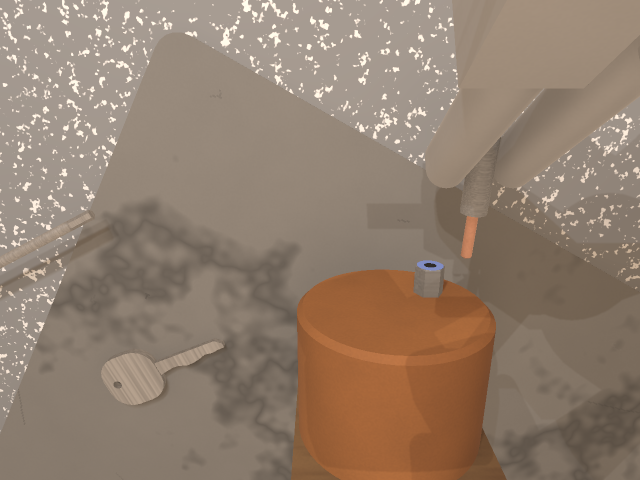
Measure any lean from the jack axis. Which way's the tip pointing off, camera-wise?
Away from the camera.
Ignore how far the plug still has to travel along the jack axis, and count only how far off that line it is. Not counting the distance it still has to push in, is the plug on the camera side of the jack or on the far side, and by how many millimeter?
On the far side, 11.7 mm.
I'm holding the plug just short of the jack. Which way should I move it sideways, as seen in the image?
Left.
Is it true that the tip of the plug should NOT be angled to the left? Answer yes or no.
yes
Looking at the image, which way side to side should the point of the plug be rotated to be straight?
Right
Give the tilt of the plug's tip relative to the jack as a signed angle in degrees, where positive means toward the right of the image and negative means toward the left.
-3°
